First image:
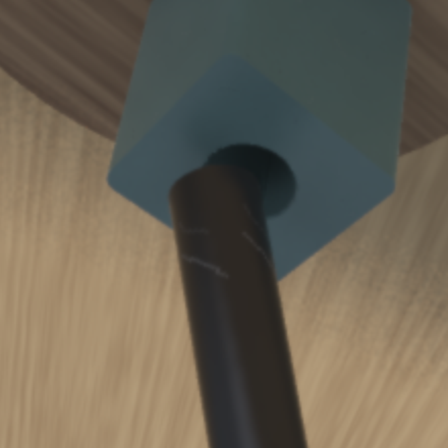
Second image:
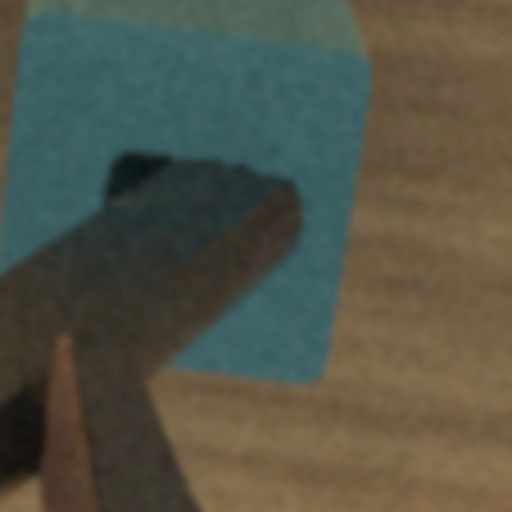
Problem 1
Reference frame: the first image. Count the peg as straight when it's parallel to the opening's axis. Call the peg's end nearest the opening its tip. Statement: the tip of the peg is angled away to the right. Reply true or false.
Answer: false
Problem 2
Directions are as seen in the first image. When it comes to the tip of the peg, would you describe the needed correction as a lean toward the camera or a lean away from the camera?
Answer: Away
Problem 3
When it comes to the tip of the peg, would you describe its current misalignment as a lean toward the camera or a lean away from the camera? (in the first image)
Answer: Toward
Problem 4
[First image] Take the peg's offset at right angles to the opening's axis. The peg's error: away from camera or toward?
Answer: Toward the camera.
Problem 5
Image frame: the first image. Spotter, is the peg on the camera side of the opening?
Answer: Yes
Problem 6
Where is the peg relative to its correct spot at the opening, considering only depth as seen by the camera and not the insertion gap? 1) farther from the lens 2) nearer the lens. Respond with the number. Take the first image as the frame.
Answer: 2
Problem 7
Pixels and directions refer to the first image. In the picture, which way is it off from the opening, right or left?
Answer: left
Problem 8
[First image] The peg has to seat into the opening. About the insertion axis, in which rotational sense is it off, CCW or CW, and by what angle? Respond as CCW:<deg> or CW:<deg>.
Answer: CCW:3
